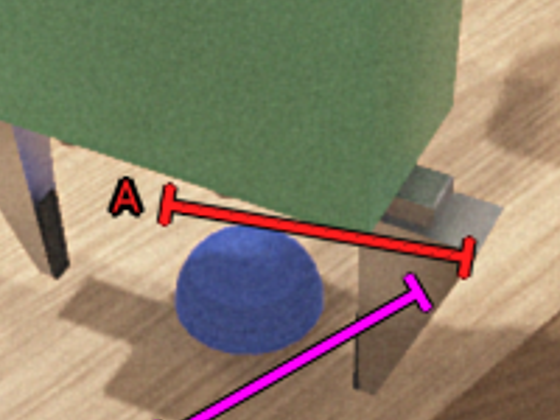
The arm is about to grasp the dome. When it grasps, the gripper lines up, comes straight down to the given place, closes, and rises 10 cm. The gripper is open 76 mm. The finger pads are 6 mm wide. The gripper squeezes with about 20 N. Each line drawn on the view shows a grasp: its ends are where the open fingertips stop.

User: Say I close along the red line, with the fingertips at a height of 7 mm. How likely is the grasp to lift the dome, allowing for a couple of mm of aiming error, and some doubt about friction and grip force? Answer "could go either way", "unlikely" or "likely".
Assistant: unlikely
